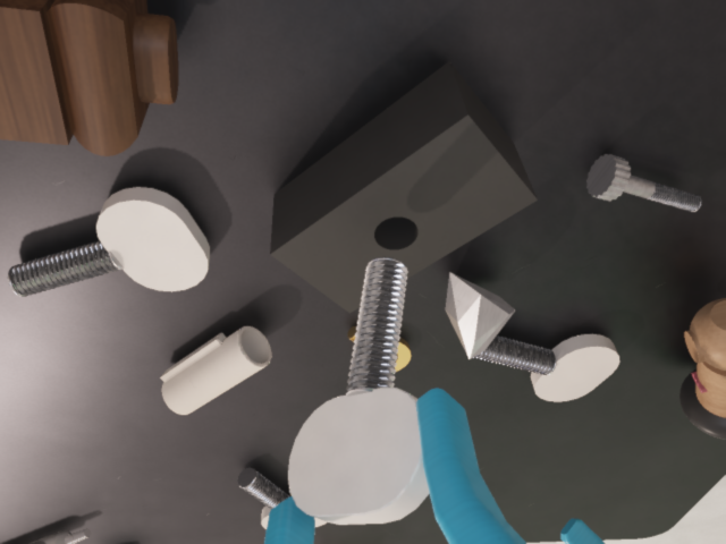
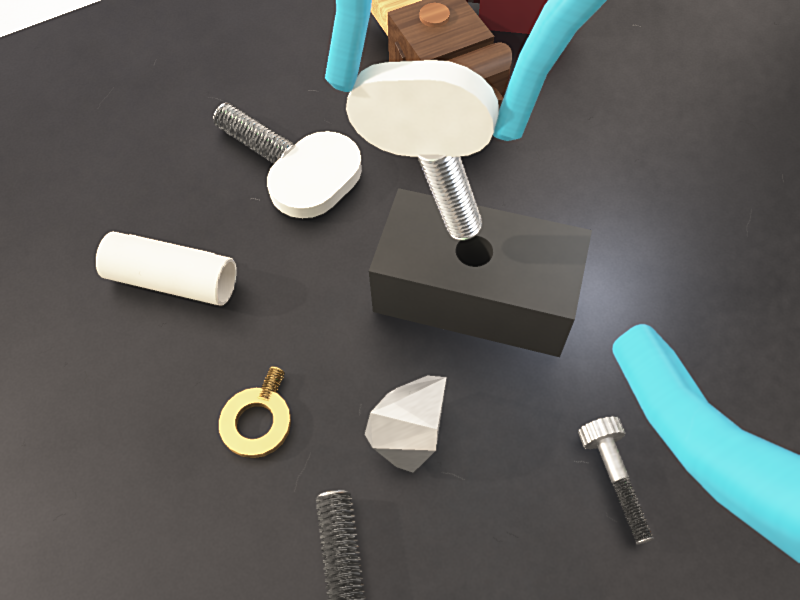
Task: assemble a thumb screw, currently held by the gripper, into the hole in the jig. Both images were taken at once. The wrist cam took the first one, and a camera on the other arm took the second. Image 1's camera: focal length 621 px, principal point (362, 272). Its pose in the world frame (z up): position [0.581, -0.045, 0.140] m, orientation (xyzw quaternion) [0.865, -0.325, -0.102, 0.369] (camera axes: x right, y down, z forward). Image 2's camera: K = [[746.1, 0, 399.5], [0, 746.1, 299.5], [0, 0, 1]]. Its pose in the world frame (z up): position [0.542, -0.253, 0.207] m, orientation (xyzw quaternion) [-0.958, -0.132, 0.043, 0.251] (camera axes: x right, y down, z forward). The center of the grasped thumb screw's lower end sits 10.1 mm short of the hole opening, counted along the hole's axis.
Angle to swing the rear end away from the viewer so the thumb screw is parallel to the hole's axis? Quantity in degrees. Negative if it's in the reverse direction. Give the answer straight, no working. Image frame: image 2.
-1
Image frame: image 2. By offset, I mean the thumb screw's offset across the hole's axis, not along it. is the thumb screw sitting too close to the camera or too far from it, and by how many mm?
too far from the camera, 1 mm
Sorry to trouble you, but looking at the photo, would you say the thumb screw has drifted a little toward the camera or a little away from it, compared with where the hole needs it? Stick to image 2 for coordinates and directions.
away
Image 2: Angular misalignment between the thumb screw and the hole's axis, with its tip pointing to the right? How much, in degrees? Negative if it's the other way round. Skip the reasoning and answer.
16
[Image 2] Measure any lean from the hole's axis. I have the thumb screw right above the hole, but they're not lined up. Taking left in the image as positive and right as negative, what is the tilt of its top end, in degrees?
16°
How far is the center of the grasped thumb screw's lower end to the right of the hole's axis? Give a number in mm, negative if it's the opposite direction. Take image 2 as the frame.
-3
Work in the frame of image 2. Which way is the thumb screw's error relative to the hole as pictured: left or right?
Left
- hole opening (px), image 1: (396, 233)
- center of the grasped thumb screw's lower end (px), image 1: (387, 267)
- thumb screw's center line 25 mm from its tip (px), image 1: (373, 363)
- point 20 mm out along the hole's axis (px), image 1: (405, 292)
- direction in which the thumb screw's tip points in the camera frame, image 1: [0.14, -0.83, 0.55]
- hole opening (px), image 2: (474, 250)
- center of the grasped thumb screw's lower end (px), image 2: (465, 226)
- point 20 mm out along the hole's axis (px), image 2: (479, 209)
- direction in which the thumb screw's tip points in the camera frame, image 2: [0.29, 0.51, 0.81]
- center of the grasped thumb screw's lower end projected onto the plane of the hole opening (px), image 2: (463, 246)
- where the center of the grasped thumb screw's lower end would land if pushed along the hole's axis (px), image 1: (383, 239)
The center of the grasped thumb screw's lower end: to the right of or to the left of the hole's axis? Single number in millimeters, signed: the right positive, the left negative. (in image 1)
-3
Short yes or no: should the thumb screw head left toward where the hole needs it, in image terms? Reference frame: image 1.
No
